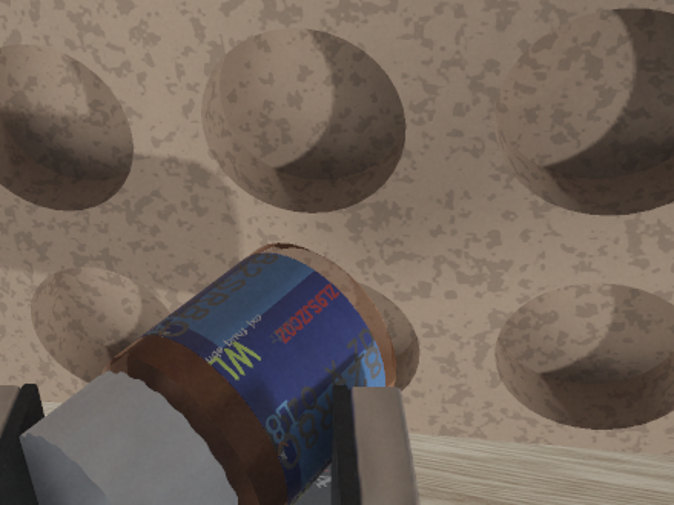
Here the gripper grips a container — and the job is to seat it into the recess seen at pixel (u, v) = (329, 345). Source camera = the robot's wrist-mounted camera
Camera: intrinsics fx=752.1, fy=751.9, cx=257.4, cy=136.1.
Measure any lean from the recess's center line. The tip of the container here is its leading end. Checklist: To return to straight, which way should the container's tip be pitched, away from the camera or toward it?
The tip should be pitched 6° away from the camera.
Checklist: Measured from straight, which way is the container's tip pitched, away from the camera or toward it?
The tip is pitched 6° toward the camera.
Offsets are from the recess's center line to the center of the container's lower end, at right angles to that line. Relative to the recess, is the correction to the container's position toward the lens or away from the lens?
Away from the lens
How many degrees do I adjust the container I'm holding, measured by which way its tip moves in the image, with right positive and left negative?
-27°
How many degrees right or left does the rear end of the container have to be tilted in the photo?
27° right.
